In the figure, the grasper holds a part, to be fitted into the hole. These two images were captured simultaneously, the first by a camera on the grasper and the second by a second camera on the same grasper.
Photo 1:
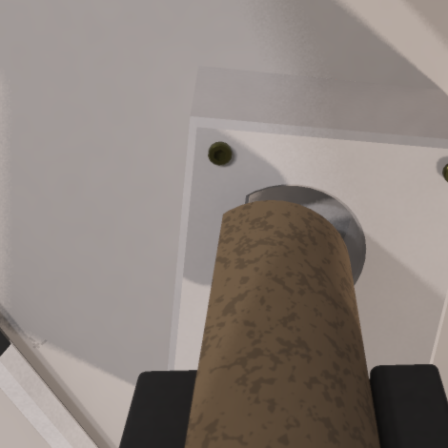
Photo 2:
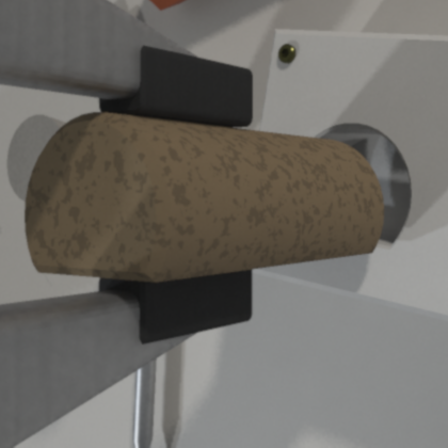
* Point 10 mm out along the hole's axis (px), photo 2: (317, 192)
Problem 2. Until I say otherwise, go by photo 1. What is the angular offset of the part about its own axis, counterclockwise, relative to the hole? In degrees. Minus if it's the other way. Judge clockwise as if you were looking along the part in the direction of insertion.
8.0
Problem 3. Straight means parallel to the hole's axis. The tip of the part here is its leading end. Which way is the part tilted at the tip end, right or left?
Right
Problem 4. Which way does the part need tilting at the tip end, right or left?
Left
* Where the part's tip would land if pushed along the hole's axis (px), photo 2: (339, 211)
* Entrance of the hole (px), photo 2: (345, 195)
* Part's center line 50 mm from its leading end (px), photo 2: (116, 216)
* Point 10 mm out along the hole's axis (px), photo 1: (291, 290)
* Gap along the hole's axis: 4.8 mm
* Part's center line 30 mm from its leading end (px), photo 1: (267, 403)
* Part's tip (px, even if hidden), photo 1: (271, 266)
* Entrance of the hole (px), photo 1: (286, 255)
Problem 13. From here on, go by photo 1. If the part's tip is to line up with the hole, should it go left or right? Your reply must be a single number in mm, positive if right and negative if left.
2.9
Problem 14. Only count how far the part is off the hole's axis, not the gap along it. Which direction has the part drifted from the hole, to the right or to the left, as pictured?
It has drifted to the left.
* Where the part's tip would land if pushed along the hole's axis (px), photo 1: (269, 249)
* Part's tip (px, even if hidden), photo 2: (325, 210)
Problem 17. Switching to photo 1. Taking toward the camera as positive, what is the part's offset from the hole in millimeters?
1.6 mm
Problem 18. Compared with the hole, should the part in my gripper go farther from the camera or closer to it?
It should go farther from the camera.
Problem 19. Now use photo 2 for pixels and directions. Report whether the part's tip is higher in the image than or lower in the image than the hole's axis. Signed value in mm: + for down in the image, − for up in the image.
3.2
